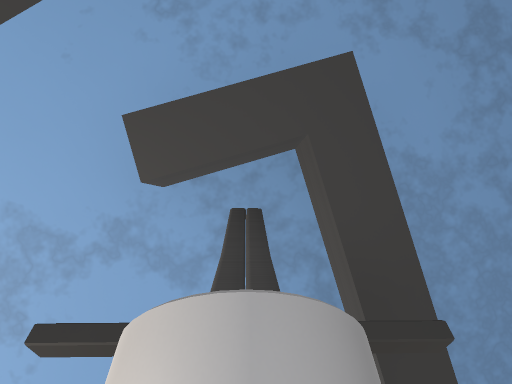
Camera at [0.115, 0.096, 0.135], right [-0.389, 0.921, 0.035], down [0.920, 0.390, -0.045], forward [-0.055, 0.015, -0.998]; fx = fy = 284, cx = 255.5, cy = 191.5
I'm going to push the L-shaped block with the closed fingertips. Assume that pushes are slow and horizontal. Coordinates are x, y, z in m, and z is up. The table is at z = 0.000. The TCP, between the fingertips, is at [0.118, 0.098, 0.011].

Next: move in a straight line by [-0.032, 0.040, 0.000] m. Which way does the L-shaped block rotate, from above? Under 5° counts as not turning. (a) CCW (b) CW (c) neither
c
